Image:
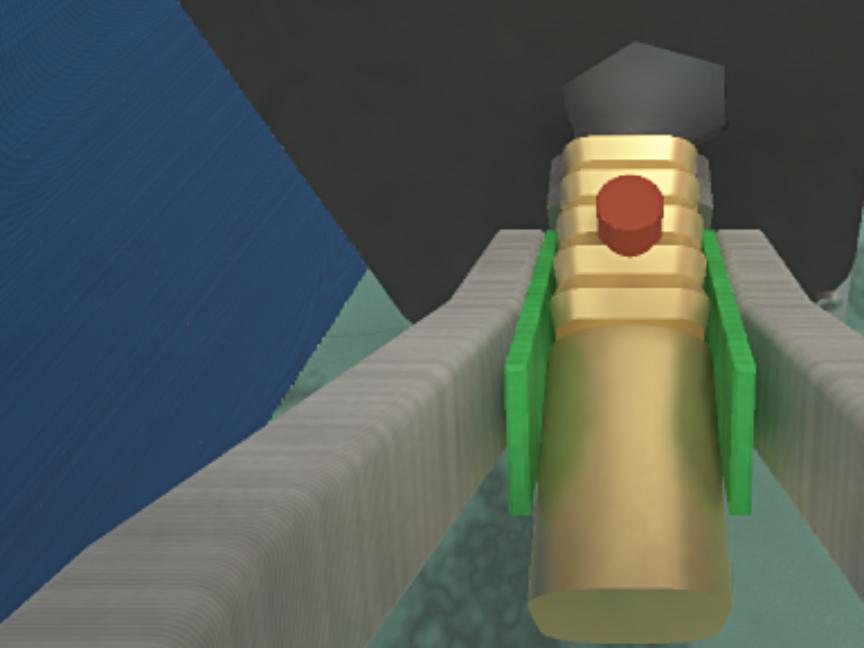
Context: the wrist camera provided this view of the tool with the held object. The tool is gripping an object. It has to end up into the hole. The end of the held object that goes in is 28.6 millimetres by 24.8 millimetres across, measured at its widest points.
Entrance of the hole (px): [646, 109]
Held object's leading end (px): [629, 181]
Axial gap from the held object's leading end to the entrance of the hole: 7.8 mm
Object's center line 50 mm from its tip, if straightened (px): [651, 521]
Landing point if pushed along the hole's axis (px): [627, 146]
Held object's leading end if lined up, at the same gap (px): [650, 145]
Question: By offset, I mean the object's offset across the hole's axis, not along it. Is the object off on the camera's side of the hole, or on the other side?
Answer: the other side
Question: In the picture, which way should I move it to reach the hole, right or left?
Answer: right
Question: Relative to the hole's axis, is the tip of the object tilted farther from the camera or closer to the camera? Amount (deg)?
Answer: Closer, 1°
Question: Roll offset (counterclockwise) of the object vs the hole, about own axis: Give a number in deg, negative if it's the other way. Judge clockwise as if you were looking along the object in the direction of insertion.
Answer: -8
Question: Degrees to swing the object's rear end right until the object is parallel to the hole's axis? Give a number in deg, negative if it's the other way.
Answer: 3
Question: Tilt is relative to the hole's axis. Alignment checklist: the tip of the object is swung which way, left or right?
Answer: right
